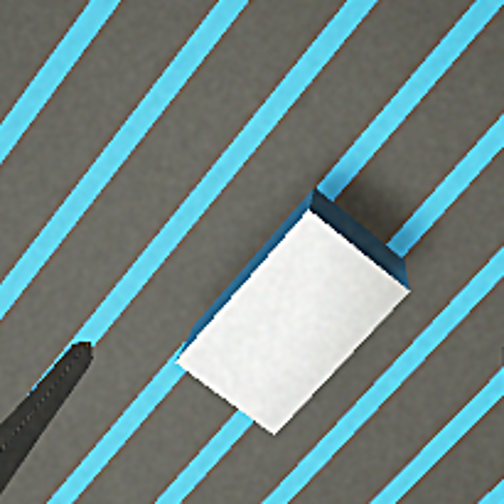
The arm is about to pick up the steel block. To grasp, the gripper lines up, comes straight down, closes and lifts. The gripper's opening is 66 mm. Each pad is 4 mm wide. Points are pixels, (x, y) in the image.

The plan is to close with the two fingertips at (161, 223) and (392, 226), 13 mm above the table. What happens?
It slips out as the fingers close.
